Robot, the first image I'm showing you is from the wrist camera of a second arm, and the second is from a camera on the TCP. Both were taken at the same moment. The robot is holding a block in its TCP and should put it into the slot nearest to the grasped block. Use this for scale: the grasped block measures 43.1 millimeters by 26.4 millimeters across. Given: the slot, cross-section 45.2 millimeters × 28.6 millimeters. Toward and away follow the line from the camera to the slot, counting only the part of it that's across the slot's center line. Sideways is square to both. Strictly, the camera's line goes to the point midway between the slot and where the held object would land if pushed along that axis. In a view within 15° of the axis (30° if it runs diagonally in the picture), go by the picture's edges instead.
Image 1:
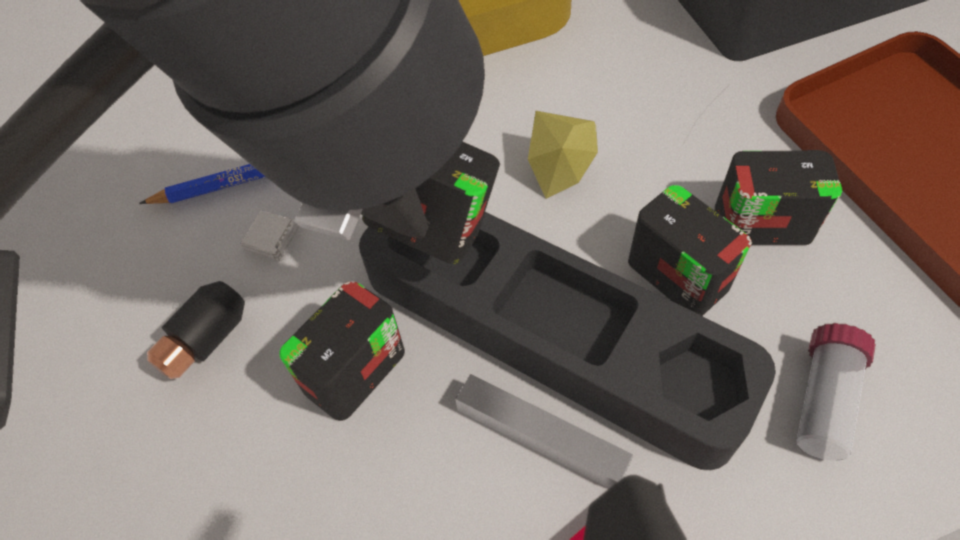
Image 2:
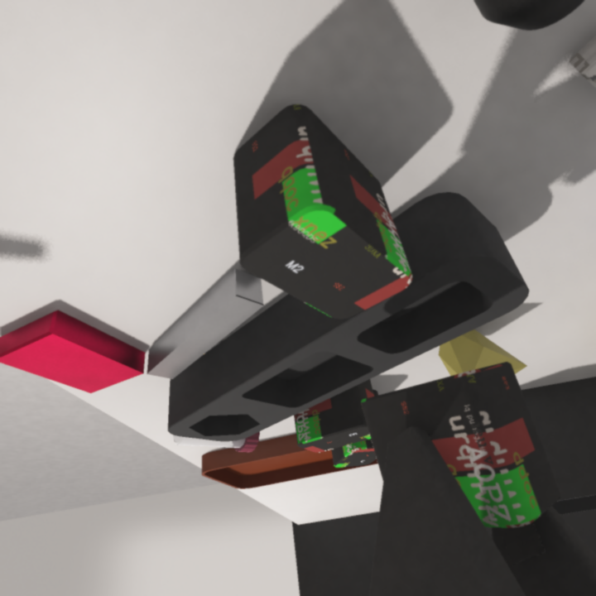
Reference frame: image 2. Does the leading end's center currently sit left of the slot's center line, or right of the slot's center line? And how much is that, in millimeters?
left, 3.7 mm

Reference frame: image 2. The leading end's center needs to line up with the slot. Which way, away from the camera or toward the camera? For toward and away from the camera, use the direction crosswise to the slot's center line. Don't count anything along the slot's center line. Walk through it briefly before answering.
Image 2: leading end at (430,381), slot at (422,322)
Image 1: leading end at (421,225), slot at (443,243)
Let g be the gap along the axis, d the offset away from image 2's camera, and s the offset to the right in image 2
s ≈ -3.7 mm
In image 2 it looks 18.1 mm out along the axis: 0.89 g + 0.45 d + 0.01 s = 18.1
In image 1 it looks -7.6 mm across the axis (right is positive): 0.91 d - 0.41 s = -7.6
Solving: g = 25.4 mm, d = -10.0 mm
Answer: away

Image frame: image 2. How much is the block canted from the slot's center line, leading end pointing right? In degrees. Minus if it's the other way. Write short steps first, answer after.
Leading end at (430,381)
30 mm back along its center line: (464,483)
If it were straight, that would be at (463,484)
The difference has a component of 0.4 px right
At about 3.69 px/mm, that's 0.4 / 3.69 = 0.1 mm
Its rear end leans asin(0.1 / 30) = 0° that way
Answer: 0

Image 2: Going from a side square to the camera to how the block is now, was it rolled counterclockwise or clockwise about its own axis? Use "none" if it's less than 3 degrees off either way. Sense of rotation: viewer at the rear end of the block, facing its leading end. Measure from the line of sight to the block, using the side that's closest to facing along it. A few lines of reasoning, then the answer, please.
Across its leading end, its midline runs from (381,394) to (492,365)
Square to the camera, that would run from (366,398) to (499,363)
So it's rolled about 35° counterclockwise
Answer: counterclockwise

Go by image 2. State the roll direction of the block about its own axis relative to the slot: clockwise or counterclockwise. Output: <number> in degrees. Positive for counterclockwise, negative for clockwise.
10

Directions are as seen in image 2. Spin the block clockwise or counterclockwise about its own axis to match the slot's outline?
clockwise

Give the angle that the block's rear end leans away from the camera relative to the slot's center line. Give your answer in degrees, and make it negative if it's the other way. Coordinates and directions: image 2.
19

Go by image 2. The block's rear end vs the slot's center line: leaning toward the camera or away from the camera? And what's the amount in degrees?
away, 19 degrees

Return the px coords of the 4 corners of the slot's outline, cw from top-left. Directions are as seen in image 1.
(419,199), (505,241), (469,290), (381,244)

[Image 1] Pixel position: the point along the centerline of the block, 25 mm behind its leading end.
(432,178)

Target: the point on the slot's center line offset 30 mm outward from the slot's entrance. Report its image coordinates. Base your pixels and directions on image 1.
(436,201)

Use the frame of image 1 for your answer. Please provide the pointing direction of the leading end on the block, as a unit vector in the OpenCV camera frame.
[-0.23, 0.66, 0.72]

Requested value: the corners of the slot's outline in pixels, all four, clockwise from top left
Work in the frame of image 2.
(350,338), (460,276), (499,304), (394,356)

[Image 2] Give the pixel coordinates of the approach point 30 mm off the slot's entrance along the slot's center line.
(450,402)

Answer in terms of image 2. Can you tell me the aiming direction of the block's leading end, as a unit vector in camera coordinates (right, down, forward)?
[-0.24, -0.93, 0.27]

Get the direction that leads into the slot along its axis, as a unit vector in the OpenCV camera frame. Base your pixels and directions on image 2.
[-0.13, -0.82, 0.56]

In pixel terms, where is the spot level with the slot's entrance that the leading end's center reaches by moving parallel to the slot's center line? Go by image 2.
(408,312)

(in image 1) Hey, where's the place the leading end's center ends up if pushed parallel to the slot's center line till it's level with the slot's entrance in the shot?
(427,260)

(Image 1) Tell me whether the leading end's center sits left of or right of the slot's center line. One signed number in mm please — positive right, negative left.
-7.7

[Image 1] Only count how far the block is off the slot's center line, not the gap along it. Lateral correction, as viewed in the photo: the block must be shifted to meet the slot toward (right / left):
Right
